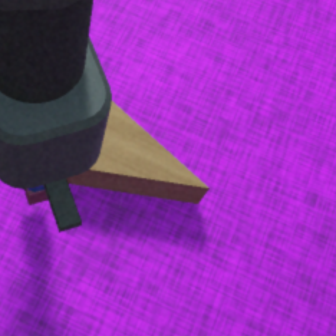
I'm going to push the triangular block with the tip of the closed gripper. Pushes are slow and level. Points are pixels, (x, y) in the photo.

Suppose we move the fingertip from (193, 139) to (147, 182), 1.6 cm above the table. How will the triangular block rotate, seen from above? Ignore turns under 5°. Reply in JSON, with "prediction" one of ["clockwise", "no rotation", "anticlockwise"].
{"prediction": "clockwise"}
